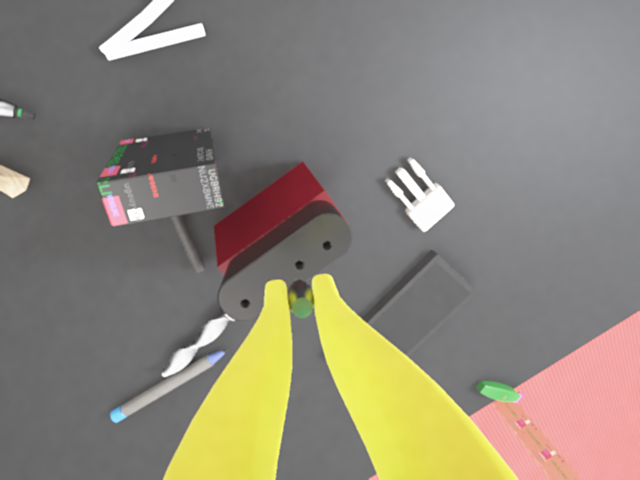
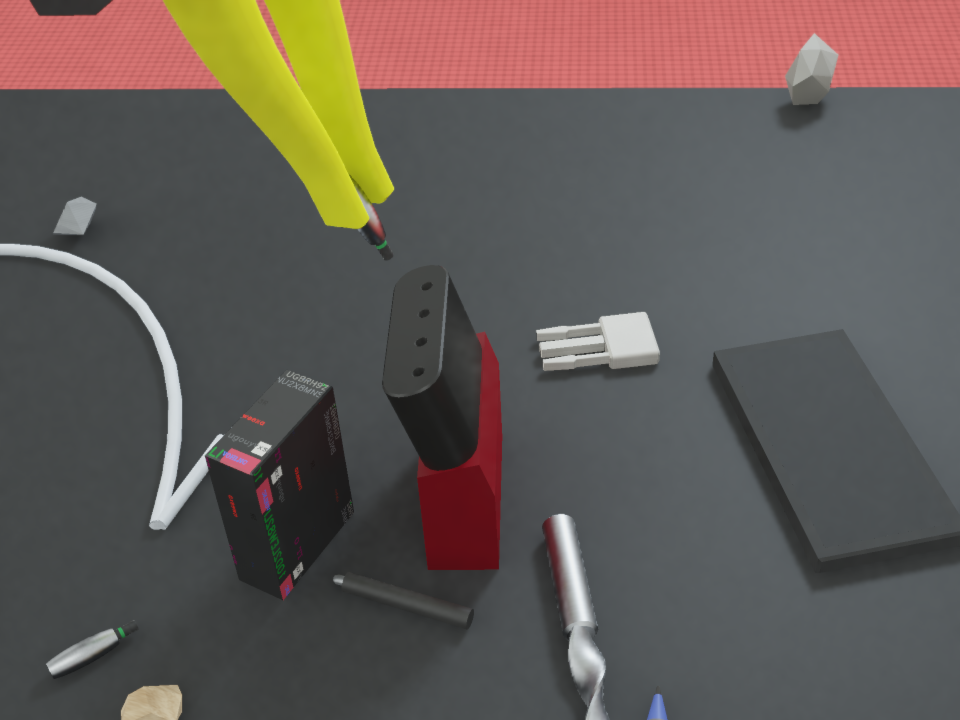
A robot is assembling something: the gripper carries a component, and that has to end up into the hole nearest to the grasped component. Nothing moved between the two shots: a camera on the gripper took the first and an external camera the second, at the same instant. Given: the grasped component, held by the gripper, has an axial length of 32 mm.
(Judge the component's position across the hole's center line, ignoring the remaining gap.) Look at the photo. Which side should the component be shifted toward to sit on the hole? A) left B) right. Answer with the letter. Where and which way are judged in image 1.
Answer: B

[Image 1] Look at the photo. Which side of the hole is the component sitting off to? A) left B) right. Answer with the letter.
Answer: A

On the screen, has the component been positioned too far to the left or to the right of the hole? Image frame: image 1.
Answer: It has been positioned too far to the left.

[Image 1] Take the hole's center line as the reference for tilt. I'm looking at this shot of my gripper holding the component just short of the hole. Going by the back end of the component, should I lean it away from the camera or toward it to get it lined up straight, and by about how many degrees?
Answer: Away from the camera, 7°

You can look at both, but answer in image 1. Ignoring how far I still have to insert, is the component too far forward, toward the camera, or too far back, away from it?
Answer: It's too far forward.

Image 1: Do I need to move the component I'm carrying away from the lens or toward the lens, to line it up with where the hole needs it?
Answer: I need to move it away from the lens.

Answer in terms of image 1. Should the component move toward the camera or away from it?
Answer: away
